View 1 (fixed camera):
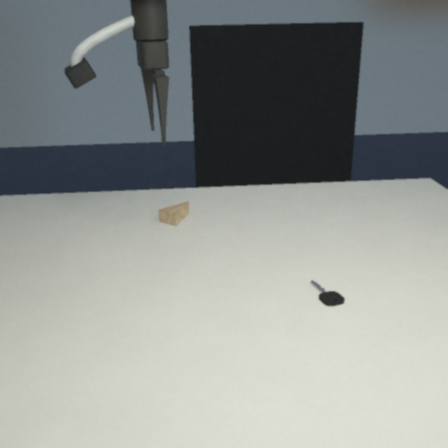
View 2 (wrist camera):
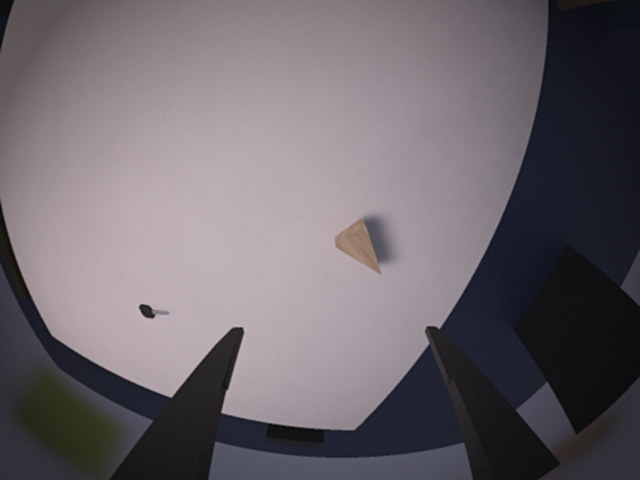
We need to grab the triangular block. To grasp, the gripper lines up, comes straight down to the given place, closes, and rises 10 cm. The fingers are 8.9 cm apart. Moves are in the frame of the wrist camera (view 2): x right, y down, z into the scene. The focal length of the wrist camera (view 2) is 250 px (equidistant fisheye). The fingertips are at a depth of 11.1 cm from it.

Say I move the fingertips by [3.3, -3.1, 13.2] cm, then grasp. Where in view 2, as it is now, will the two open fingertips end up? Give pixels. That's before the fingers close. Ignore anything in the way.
[316, 251] and [404, 252]

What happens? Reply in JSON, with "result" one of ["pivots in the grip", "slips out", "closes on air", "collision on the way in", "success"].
{"result": "success"}
